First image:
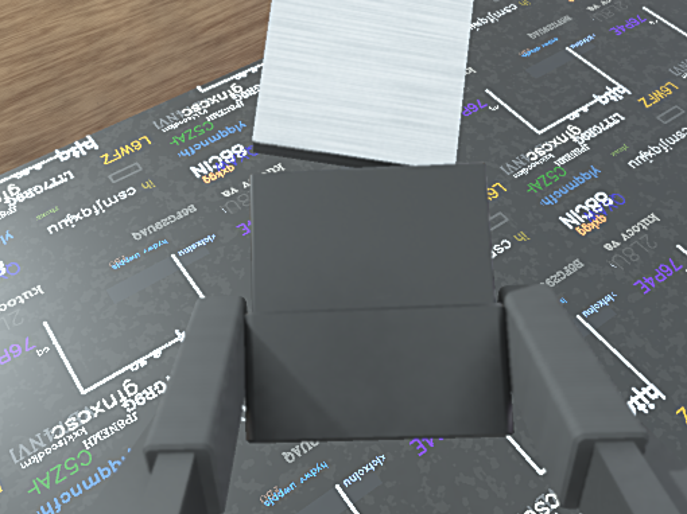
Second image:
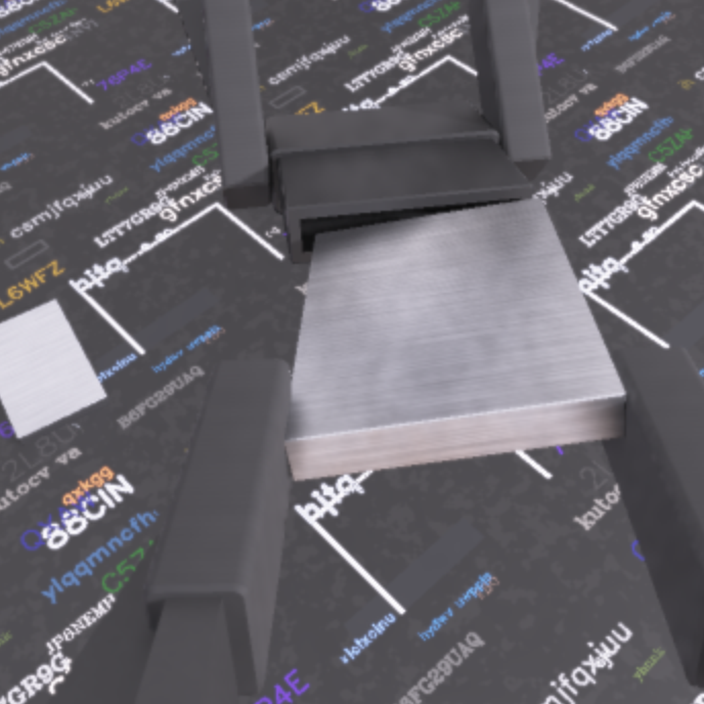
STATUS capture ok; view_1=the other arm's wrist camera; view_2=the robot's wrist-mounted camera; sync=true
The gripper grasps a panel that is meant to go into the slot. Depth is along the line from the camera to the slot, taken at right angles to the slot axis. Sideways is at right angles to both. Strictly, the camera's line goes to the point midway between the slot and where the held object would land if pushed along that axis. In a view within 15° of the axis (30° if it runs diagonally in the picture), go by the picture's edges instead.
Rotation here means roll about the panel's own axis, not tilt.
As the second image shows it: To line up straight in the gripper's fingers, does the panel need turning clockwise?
yes
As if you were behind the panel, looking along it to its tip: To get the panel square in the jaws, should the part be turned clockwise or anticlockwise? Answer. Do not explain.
clockwise
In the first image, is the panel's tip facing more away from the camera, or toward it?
toward
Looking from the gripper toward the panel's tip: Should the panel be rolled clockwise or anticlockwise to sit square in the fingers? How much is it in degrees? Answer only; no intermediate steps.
clockwise, 8°
